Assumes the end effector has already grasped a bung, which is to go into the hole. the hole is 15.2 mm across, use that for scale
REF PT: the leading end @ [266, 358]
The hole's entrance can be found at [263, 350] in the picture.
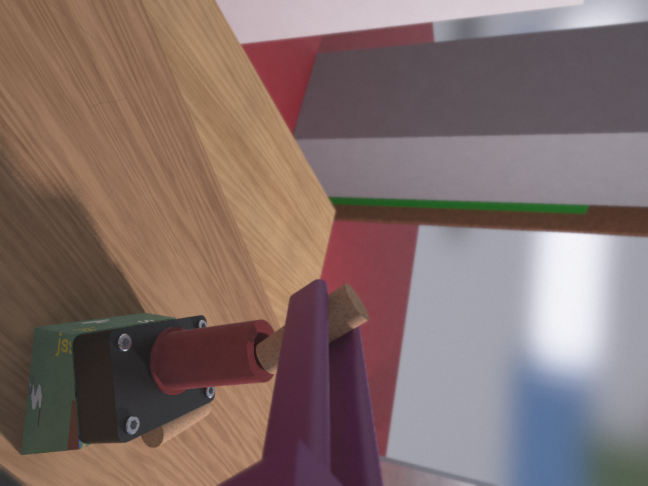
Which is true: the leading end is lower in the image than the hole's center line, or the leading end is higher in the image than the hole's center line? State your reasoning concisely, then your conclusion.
Leading end at [266, 358], hole at [263, 350]
Gap along the axis ≈ 2.7 mm
Pushed straight in, it lands at [260, 359]
Its miss has a component of 8.5 px down in the image
Scale that way ≈ 2.62 px/mm
Offset = 8.5 / 2.62 = 3.2 mm
Answer: lower
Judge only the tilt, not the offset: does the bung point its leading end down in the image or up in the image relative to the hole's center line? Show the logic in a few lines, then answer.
Leading end at [266, 358]
30 mm back along its center line: [329, 318]
If it were straight, that would be at [338, 351]
The difference has a component of 33.3 px up in the image
At about 2.78 px/mm, that's 33.3 / 2.78 = 12.0 mm
Its back end leans asin(12.0 / 30) = 24° that way, so its leading end points down in the image
Answer: down
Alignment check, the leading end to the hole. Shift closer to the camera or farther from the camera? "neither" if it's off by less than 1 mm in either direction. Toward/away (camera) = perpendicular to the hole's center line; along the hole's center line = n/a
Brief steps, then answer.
Leading end at [266, 358], hole at [263, 350]
Gap along the axis ≈ 2.7 mm
Pushed straight in, it lands at [260, 359]
Its miss has a component of 3.8 px closer to the camera
Scale that way ≈ 1.29 px/mm
Offset = 3.8 / 1.29 = 2.9 mm
Answer: farther
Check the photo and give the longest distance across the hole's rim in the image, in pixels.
39 px
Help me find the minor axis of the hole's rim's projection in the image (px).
19 px
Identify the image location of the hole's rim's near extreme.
[253, 351]
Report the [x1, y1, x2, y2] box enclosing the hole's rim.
[253, 330, 272, 370]
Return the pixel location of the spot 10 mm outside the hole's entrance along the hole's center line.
[286, 347]
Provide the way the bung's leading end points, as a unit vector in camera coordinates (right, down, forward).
[-0.81, 0.55, 0.19]
